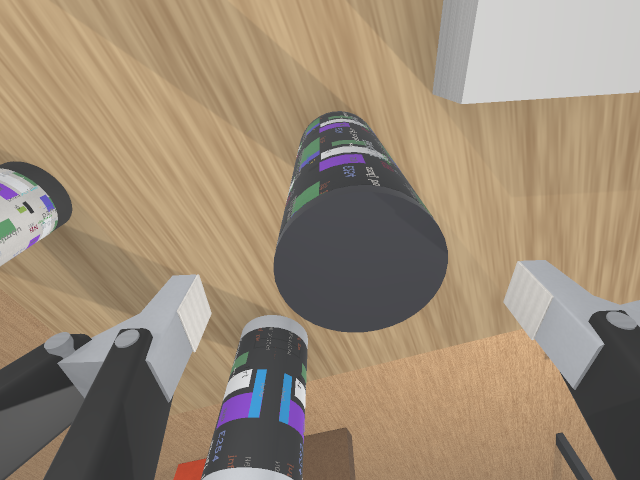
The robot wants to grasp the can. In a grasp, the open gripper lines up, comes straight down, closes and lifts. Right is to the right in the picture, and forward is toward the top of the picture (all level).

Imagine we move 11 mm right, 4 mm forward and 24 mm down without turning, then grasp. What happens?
It's held firmly, and lifts cleanly.

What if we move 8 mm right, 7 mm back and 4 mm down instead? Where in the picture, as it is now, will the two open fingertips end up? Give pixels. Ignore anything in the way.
[237, 302] and [520, 291]

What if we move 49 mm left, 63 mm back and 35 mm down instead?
[155, 342] and [333, 336]
